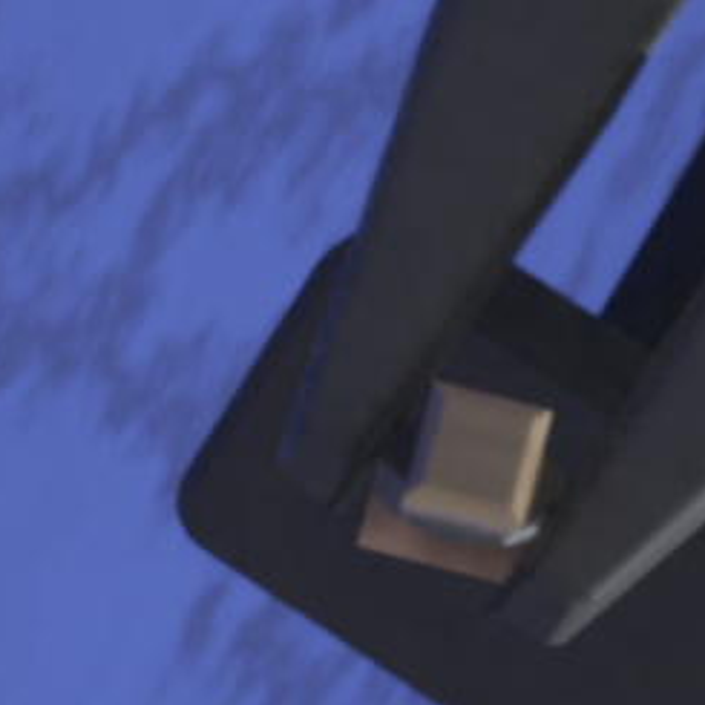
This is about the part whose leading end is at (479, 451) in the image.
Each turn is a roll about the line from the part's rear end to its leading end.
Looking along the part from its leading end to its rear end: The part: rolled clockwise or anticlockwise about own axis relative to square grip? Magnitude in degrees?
18.8° anticlockwise
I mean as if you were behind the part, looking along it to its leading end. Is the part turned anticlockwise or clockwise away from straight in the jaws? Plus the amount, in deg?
18.8° clockwise
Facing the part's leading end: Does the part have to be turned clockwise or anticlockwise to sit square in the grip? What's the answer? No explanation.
Clockwise
